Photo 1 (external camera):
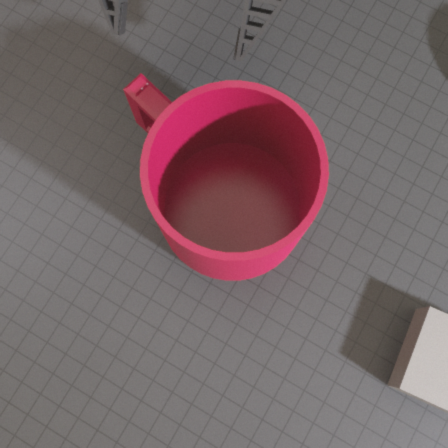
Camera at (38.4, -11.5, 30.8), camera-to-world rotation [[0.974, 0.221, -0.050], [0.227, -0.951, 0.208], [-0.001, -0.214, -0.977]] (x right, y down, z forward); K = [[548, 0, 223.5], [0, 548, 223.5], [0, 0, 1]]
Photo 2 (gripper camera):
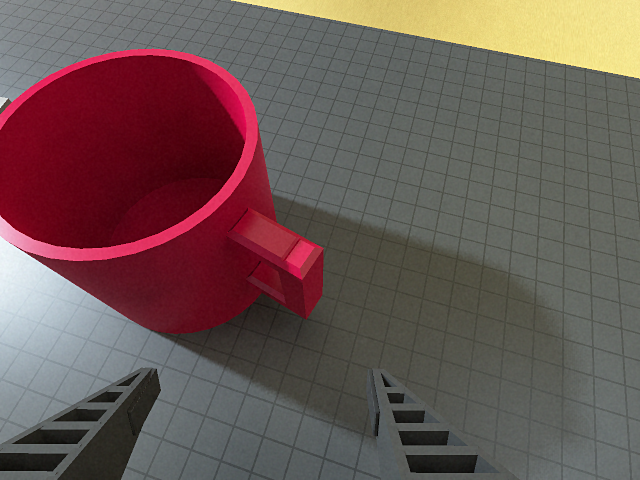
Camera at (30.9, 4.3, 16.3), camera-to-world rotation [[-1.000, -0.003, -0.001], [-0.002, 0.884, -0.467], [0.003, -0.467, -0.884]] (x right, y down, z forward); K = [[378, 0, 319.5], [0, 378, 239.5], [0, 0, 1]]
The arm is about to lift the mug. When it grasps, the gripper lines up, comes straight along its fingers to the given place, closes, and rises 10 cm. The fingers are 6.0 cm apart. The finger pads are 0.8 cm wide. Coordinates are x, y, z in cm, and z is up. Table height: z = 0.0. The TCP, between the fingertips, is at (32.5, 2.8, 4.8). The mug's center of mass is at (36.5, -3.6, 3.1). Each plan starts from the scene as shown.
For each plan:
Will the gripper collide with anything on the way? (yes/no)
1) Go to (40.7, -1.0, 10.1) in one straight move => no
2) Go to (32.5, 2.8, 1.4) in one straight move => no
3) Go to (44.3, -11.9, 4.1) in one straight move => yes
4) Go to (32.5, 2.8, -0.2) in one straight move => yes
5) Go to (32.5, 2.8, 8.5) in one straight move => no
